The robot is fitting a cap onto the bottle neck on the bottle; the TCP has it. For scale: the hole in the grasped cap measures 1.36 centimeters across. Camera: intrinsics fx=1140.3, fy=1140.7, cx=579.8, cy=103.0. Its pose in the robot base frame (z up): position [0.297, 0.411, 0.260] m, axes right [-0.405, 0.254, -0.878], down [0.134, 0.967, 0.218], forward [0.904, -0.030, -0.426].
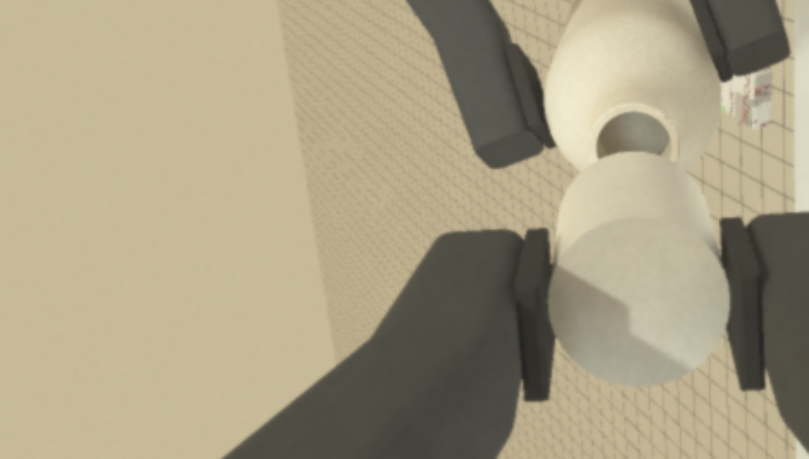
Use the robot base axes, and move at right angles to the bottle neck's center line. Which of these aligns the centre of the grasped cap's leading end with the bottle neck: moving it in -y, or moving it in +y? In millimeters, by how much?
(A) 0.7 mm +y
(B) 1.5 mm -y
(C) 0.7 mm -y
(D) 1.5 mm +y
B

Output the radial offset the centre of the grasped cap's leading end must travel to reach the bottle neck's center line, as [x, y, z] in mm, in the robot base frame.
[-0.6, -1.5, -0.3]

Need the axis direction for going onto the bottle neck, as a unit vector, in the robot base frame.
[0.84, -0.23, -0.50]

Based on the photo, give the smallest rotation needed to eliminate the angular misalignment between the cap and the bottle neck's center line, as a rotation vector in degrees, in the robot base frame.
[0, 1, 0]

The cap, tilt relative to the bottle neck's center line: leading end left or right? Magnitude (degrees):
Left, 1 degree

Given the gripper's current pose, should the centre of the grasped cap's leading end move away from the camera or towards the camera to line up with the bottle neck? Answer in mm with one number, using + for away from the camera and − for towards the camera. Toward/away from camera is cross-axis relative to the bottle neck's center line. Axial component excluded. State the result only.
-1.6

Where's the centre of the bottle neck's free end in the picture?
(633, 148)

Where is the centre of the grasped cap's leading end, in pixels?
(633, 223)

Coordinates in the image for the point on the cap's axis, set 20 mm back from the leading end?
(637, 291)

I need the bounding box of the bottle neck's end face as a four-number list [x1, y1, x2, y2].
[587, 103, 680, 192]

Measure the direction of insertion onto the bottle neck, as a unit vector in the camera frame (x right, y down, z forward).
[0.04, -0.22, 0.98]

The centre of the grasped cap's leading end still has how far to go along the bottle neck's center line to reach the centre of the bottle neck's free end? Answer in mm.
Can't tell exactly from nearly end-on: probably 24 to 41 mm. A look from the side would settle it.

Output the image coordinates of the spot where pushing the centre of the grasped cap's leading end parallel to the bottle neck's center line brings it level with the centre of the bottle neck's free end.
(632, 159)
